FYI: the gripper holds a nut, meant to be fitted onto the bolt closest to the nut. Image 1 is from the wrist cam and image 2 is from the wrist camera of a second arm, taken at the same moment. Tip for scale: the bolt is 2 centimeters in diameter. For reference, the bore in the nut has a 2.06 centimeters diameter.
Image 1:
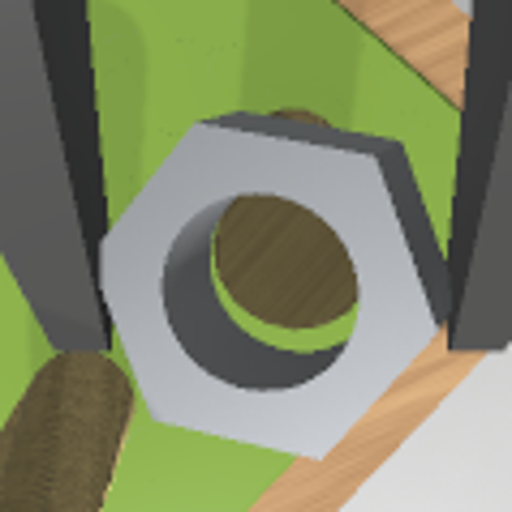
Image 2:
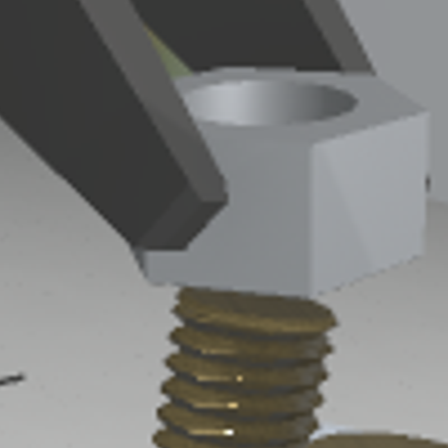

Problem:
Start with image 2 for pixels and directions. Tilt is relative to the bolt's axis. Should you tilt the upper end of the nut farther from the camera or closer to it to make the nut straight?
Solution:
farther
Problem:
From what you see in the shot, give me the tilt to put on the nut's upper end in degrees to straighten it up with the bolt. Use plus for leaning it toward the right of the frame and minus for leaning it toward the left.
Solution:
9°
